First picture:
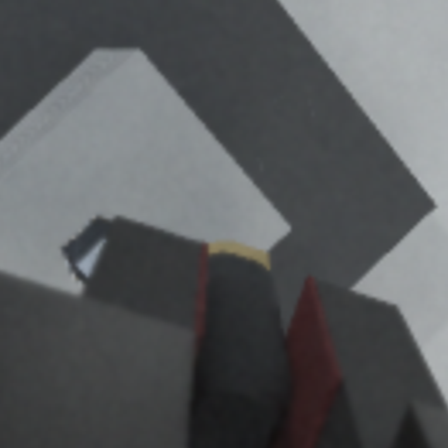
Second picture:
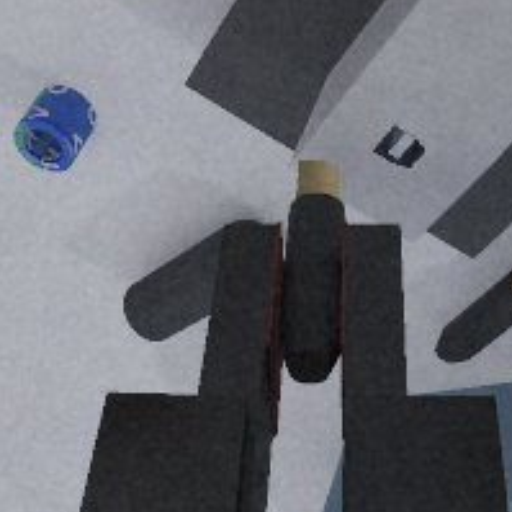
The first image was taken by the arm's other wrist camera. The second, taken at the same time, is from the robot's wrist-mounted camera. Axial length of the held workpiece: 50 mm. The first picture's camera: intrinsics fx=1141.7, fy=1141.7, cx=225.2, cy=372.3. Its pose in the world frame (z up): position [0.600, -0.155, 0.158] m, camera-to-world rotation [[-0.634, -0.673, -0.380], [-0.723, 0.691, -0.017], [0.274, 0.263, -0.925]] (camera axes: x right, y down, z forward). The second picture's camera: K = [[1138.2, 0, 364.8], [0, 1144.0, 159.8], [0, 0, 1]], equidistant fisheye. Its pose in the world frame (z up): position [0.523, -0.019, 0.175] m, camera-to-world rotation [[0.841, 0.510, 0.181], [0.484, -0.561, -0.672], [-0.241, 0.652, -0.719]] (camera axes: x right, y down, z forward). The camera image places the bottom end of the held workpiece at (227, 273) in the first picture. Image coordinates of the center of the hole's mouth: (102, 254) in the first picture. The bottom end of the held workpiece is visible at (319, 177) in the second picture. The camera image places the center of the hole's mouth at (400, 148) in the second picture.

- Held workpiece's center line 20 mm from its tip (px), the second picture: (315, 244)
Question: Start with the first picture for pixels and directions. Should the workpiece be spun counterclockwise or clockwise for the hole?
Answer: Clockwise
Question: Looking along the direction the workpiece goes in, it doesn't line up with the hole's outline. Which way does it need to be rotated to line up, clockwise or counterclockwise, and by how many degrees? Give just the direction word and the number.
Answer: clockwise 31
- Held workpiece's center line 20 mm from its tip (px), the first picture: (228, 321)
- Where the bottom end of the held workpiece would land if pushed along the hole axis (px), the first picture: (210, 261)
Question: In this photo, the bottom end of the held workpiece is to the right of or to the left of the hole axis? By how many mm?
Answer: 13.7 mm right
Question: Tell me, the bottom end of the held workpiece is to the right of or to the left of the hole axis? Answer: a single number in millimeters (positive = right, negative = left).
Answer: 13.7
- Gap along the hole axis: 8.1 mm
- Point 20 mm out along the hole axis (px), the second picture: (375, 223)
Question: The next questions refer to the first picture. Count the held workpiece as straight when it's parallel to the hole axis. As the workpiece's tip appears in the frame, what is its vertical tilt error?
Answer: Tip tilted up
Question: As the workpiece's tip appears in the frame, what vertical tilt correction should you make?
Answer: Tip tilted down
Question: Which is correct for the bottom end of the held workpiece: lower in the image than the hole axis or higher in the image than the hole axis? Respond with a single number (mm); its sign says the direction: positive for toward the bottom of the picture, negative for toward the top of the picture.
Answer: 1.5
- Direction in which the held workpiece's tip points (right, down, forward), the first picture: [0.00, -0.33, 0.94]
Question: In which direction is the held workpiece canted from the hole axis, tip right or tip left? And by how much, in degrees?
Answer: 16 degrees right
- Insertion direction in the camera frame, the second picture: [0.24, -0.65, 0.72]
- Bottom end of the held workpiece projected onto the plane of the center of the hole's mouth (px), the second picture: (331, 149)
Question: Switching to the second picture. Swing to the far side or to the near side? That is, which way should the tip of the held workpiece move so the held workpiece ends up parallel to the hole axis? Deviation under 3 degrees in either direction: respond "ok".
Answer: Near side
